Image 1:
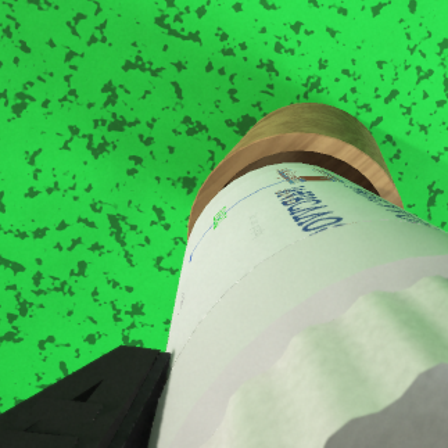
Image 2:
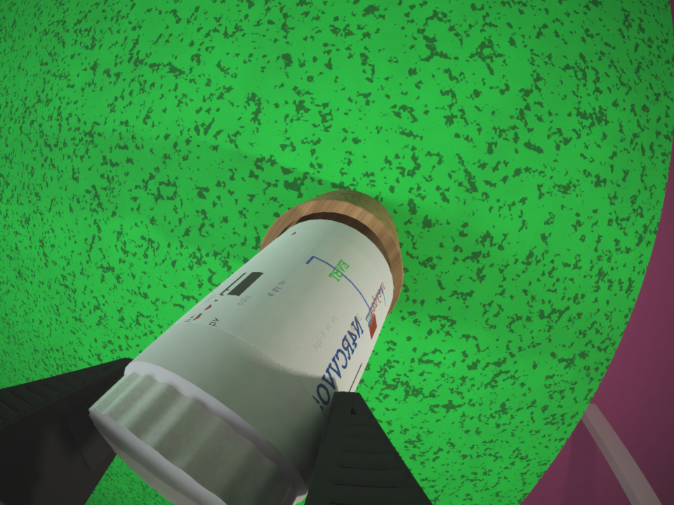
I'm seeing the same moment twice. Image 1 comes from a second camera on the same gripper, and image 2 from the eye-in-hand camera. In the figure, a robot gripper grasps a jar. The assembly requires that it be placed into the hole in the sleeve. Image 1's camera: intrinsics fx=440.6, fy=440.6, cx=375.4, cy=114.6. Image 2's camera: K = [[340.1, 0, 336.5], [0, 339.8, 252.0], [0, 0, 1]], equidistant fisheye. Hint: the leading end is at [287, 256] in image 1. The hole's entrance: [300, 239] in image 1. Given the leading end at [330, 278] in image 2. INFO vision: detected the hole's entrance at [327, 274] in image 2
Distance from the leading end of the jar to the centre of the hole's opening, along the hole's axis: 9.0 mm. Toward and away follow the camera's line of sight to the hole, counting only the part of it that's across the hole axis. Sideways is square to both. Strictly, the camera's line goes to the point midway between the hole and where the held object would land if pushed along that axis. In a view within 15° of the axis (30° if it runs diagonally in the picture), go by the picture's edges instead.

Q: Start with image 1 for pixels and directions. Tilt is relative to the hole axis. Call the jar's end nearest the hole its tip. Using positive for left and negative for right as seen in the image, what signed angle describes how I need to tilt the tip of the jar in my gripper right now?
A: -13°
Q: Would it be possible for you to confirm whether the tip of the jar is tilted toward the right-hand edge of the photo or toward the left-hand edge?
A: It is tilted toward the left-hand edge.
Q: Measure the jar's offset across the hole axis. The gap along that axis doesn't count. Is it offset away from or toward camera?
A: Away
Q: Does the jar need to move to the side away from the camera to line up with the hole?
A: No
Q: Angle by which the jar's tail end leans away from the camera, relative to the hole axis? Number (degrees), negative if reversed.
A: -11
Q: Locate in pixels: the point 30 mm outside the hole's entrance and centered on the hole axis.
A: [290, 298]
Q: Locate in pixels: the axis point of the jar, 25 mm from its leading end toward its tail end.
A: [305, 292]
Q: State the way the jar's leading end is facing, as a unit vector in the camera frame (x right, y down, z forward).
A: [-0.35, -0.01, 0.94]
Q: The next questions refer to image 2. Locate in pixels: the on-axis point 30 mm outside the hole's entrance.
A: [313, 301]
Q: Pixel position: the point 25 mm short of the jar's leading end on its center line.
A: [304, 314]
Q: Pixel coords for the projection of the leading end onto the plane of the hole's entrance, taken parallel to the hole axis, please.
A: [333, 272]
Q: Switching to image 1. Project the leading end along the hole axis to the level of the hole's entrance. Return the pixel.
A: [290, 241]
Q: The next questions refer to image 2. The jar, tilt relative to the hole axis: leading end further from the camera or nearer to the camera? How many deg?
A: 16° nearer
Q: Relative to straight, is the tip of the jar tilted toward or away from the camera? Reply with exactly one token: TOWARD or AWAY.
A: TOWARD
